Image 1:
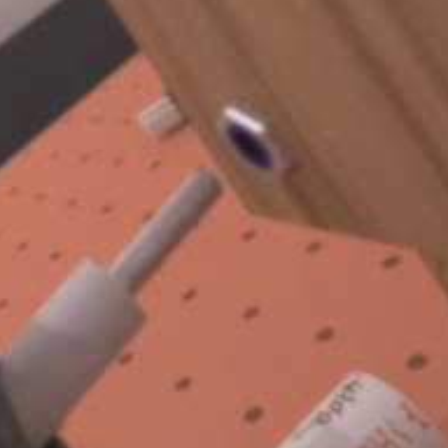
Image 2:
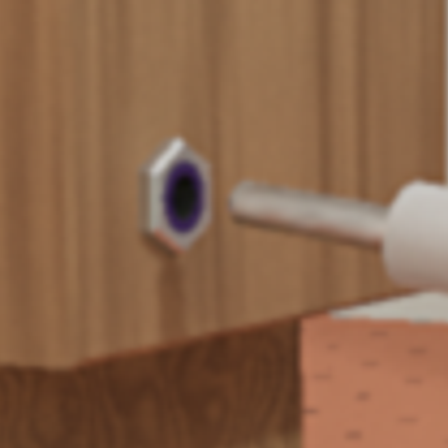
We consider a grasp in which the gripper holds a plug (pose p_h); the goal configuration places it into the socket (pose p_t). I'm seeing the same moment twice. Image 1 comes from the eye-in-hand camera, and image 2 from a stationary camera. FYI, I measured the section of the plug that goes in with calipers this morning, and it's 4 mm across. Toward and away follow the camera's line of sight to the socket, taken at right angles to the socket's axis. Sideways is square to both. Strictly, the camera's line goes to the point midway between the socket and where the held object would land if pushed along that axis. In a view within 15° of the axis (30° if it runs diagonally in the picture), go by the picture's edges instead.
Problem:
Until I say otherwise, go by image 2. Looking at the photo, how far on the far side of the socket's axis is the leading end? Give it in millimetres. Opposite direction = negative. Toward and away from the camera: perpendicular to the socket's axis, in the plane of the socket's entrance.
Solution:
-0.6
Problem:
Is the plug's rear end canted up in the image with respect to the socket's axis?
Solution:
No
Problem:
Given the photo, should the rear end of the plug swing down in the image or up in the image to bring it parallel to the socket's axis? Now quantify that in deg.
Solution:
Up, 7 deg
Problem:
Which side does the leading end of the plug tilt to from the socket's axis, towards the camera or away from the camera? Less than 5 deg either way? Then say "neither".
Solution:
neither
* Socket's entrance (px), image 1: (249, 146)
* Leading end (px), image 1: (212, 178)
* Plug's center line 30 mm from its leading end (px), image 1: (43, 372)
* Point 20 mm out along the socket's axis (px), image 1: (131, 252)
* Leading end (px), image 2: (237, 201)
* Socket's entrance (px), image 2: (184, 197)
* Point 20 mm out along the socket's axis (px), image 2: (374, 206)
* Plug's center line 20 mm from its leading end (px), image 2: (431, 238)
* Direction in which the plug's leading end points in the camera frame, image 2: [-0.87, -0.18, 0.46]
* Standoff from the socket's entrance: 6.1 mm
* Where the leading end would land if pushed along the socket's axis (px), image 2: (180, 199)
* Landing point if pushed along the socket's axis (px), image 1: (246, 147)
